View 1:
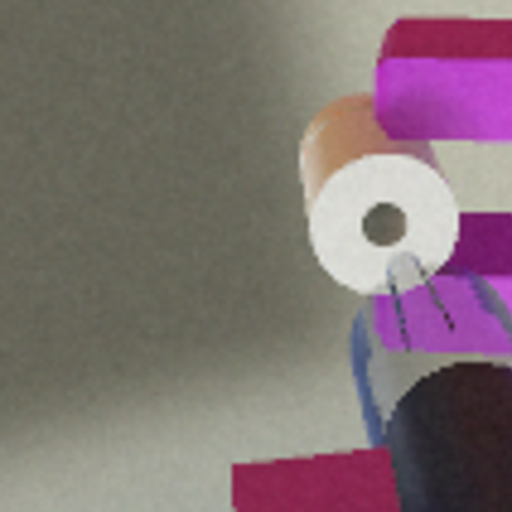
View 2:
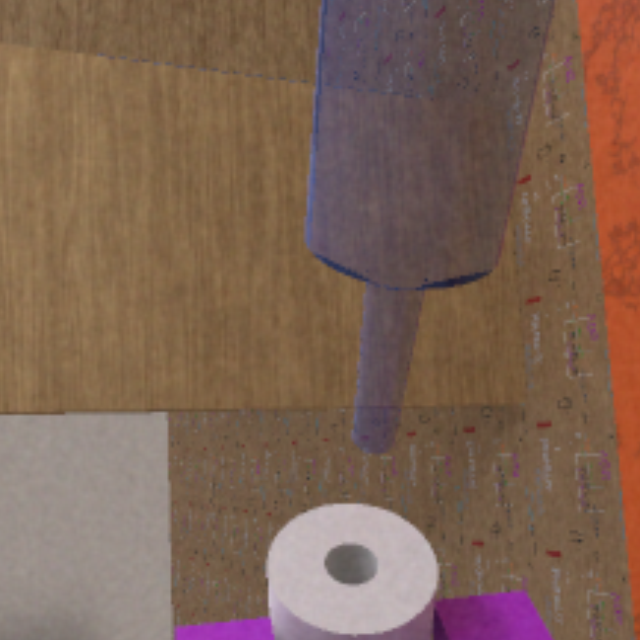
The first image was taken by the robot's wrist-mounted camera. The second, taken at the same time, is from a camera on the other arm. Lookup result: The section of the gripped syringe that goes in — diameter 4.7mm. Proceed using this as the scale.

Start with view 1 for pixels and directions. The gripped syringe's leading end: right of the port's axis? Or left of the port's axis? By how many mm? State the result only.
0.7 mm right
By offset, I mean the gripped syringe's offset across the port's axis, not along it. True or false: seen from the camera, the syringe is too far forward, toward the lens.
True
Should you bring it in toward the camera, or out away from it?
Out away from it
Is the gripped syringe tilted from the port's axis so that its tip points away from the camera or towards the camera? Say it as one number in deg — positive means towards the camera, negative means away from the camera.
-4
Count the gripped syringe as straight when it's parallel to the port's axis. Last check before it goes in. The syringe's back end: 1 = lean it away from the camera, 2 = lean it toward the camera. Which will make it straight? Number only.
1
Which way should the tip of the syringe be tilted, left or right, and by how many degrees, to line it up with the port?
Right, 2 degrees
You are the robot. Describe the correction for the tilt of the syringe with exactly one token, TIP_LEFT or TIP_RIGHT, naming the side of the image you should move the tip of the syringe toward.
TIP_RIGHT
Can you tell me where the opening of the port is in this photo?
(384, 225)
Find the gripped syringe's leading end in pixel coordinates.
(404, 269)
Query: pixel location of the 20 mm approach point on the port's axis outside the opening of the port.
(405, 299)
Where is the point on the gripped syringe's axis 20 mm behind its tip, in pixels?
(433, 345)
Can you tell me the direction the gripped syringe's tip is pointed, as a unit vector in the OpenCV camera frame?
[-0.10, -0.13, 0.99]
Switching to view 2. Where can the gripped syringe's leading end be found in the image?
(373, 440)
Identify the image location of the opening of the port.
(351, 563)
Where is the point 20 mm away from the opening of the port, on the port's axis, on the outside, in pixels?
(356, 405)
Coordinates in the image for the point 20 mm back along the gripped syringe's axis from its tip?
(402, 238)
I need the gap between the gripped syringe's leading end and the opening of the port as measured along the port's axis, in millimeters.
16.1
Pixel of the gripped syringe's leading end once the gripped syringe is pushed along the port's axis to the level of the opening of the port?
(367, 564)
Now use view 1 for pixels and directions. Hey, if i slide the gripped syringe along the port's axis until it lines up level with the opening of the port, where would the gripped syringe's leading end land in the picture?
(387, 211)
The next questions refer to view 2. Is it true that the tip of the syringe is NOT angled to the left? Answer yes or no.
no
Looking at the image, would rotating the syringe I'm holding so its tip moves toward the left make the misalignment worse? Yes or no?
Yes
